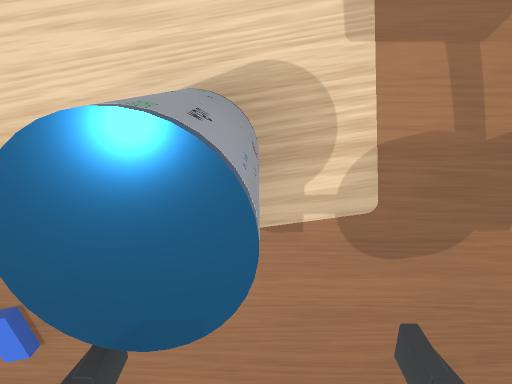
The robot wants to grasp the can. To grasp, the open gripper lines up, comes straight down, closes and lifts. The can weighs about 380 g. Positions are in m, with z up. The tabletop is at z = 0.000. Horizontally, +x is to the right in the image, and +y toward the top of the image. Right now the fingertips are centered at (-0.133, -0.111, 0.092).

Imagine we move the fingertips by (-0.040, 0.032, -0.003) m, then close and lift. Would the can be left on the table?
No
